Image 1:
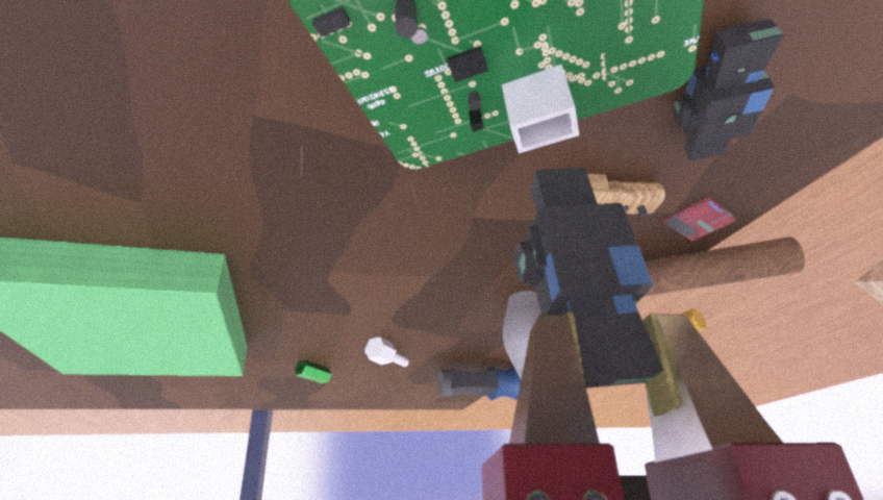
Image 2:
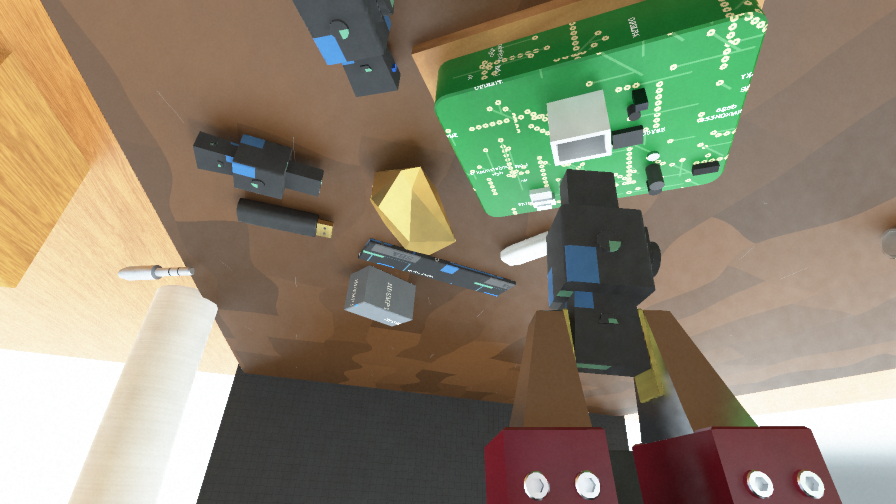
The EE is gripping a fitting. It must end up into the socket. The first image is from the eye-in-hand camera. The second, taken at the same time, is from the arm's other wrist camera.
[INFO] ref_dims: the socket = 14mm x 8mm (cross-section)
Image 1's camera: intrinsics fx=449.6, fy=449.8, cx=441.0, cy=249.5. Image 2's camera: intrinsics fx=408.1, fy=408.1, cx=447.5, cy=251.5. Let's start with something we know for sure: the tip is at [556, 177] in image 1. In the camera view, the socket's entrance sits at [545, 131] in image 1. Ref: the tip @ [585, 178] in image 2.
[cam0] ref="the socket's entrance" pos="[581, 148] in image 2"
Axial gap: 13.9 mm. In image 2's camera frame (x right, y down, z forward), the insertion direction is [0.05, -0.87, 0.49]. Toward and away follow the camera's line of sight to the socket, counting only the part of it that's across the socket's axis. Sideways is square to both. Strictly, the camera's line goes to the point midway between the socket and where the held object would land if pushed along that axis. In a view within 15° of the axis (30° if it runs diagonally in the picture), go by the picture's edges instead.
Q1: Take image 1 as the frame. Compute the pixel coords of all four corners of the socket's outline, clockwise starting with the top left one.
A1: [516, 128], [569, 112], [573, 133], [523, 148]
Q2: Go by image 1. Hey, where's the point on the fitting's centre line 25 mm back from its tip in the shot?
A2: [581, 259]
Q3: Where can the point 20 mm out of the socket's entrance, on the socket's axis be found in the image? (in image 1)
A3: [560, 188]
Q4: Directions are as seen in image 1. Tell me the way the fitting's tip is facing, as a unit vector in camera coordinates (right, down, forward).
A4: [-0.09, -0.85, 0.52]
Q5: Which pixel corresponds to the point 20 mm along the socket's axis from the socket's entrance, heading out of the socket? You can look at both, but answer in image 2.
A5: [588, 202]
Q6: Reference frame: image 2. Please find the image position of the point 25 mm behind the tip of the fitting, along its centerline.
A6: [594, 256]
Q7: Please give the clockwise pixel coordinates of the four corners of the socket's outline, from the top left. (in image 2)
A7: [555, 144], [605, 134], [606, 152], [559, 161]
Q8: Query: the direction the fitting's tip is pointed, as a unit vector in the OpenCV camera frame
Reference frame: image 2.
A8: [0.08, -0.87, 0.48]
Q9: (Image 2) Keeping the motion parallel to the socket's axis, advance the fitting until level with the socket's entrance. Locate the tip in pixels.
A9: [580, 141]
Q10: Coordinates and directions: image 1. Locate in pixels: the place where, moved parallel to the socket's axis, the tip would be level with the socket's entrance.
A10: [546, 138]
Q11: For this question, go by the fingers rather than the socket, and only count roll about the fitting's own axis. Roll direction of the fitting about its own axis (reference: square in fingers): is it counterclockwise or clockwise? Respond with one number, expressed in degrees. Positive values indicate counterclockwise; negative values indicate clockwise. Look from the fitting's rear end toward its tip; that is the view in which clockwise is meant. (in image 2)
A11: 0
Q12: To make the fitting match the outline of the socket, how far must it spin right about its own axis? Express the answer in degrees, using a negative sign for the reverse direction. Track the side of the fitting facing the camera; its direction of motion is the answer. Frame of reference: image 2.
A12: -22
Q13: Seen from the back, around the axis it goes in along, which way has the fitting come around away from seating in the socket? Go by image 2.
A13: Clockwise
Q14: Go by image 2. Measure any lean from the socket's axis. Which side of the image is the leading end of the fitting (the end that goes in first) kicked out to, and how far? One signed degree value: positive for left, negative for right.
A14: -2°
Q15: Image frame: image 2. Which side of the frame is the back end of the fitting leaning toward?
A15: Left
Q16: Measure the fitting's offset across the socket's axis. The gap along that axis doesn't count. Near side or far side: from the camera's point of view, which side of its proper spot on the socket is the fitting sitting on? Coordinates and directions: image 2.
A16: Near side
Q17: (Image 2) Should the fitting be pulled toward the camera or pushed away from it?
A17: pushed
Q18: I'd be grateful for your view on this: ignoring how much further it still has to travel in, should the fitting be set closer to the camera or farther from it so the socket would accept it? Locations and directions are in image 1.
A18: closer
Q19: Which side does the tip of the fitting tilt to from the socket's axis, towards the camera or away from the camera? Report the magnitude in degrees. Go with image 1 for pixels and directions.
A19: 0 deg
